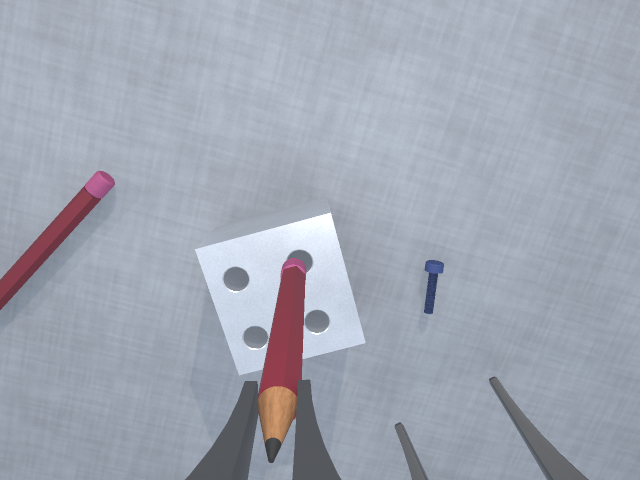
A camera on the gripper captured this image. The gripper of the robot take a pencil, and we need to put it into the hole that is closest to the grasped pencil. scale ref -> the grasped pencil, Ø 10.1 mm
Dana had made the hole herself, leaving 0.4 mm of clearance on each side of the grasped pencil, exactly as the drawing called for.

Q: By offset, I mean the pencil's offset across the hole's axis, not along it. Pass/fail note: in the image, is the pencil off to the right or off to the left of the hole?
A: Off to the left

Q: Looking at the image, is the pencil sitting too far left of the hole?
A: Yes

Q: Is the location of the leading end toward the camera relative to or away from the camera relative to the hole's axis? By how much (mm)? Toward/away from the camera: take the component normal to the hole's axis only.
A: Away, 0.8 mm
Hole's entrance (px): [299, 262]
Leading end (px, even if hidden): [294, 269]
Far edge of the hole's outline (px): [298, 274]
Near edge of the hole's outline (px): [300, 250]
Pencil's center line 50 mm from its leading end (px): [288, 319]
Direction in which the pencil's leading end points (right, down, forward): [-0.02, -0.24, 0.97]
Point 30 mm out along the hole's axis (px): [297, 286]
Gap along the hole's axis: 7.1 mm
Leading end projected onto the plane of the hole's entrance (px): [294, 264]
